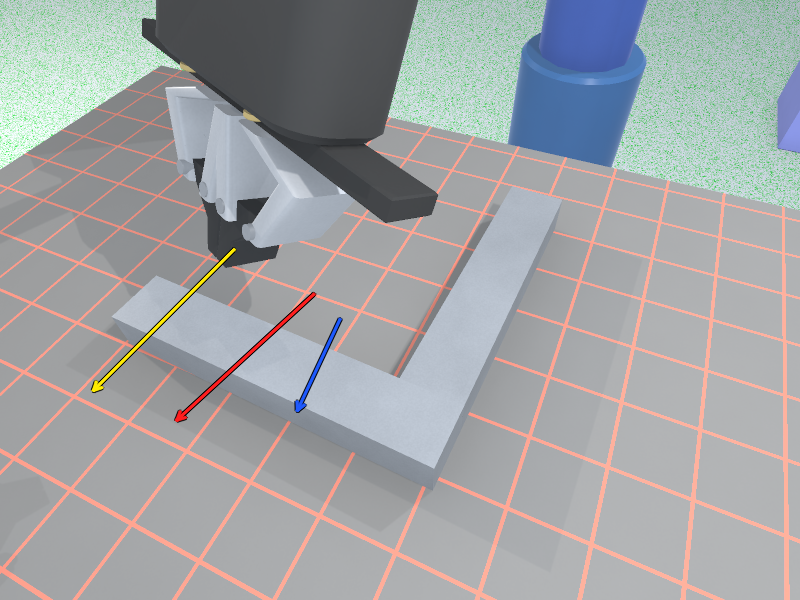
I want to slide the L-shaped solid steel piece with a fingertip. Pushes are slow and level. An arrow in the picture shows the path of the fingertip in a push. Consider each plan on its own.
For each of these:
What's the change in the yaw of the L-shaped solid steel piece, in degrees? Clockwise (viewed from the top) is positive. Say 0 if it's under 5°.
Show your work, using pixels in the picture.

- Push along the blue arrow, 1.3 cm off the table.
Center of mass: (383, 331)
Path: (340, 319) to (297, 410)
Looking along the push, its line passes 2.0 cm right of the center of mass.
Pushing on the right turns it counterclockwise.
Answer: -9

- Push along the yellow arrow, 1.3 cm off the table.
Center of mass: (383, 331)
Path: (234, 249) to (93, 390)
Looking along the push, its line passes 9.3 cm right of the center of mass.
Pushing on the right turns it counterclockwise.
Answer: -27
